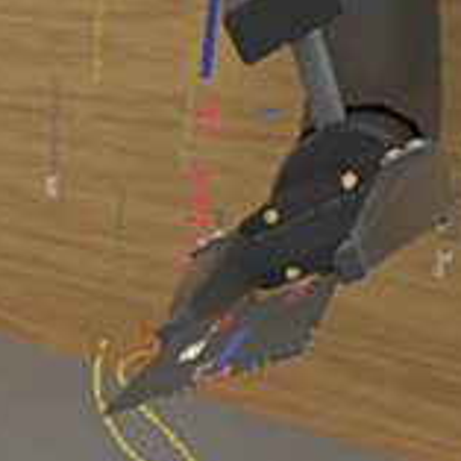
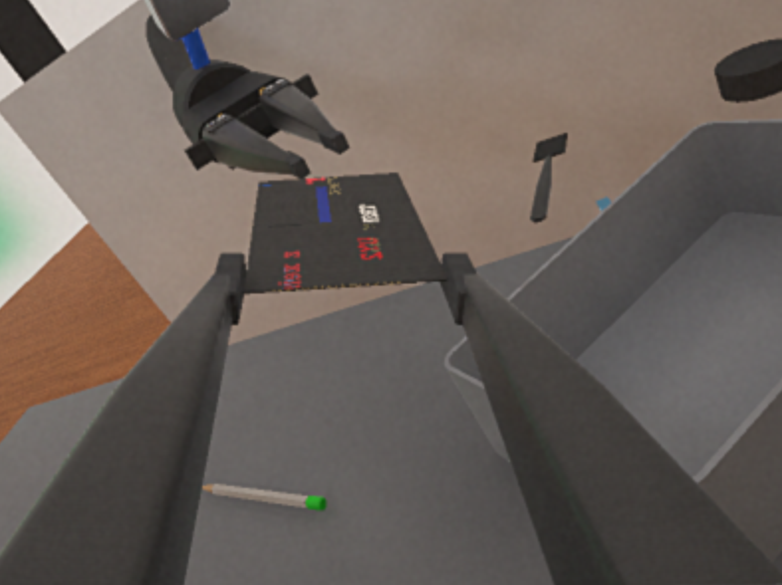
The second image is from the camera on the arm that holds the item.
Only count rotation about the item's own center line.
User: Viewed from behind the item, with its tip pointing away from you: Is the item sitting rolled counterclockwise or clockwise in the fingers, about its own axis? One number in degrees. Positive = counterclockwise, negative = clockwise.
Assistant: 3
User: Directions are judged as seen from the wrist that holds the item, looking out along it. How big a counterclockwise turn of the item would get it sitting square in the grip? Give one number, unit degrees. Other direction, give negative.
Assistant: -3
